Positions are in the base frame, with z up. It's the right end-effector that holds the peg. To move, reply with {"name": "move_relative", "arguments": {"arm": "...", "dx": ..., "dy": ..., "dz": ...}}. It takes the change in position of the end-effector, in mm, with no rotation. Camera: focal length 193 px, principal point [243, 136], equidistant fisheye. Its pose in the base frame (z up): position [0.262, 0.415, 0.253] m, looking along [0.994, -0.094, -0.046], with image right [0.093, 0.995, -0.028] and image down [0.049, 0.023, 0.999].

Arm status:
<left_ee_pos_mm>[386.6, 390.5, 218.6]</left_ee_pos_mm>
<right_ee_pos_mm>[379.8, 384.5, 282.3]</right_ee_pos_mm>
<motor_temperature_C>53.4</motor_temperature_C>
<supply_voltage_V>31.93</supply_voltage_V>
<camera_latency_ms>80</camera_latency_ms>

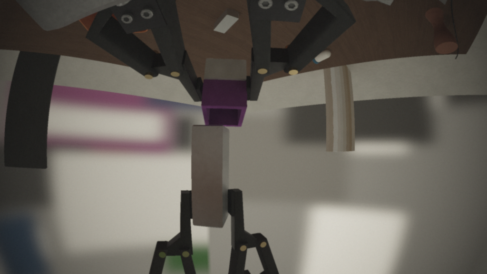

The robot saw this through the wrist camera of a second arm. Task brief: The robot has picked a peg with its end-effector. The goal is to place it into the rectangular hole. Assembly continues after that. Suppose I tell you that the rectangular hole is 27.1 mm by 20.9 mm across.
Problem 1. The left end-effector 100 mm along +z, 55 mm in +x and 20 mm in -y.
{"name": "move_relative", "arguments": {"arm": "left", "dx": 55.0, "dy": -20.0, "dz": 100.0}}
